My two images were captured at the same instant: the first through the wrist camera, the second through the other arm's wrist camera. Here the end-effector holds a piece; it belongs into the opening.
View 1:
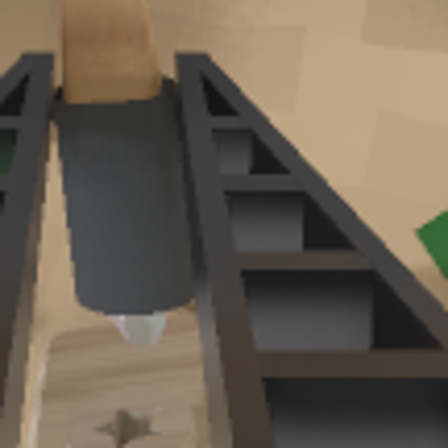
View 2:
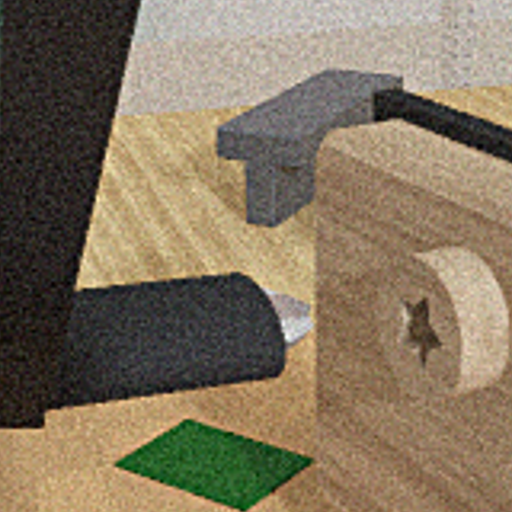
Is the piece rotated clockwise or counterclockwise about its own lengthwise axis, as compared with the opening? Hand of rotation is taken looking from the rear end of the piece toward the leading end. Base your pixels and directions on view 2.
Clockwise
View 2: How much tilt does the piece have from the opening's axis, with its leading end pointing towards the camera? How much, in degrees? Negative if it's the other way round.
-1
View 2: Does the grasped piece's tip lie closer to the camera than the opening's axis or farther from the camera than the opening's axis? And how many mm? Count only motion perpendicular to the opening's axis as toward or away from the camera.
2.0 mm farther
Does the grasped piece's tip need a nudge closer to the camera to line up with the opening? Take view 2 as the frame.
Yes
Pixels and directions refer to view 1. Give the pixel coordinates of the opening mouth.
(129, 425)
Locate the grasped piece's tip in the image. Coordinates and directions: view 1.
(143, 339)
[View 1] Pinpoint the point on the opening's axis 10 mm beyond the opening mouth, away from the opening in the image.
(119, 356)
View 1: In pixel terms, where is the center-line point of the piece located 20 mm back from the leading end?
(126, 201)
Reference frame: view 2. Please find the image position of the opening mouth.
(417, 330)
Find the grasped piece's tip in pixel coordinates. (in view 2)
(304, 318)
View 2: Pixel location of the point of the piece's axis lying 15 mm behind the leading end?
(187, 333)
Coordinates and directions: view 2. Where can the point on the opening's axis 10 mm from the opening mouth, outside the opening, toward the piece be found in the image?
(347, 348)
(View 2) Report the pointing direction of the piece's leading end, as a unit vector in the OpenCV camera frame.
[0.87, -0.17, 0.47]
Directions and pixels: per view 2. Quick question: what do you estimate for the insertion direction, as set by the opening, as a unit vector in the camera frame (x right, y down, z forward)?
[0.85, -0.27, 0.45]
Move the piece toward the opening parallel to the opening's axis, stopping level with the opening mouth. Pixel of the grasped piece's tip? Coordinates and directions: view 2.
(400, 296)
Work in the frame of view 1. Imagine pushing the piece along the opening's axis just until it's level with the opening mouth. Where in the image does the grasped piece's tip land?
(157, 435)
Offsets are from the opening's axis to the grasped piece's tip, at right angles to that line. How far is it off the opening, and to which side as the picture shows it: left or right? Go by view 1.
3.6 mm to the right
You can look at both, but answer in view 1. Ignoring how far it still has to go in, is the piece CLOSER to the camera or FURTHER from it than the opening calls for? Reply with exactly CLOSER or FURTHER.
CLOSER
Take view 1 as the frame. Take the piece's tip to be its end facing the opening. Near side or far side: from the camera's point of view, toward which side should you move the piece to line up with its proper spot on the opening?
Far side
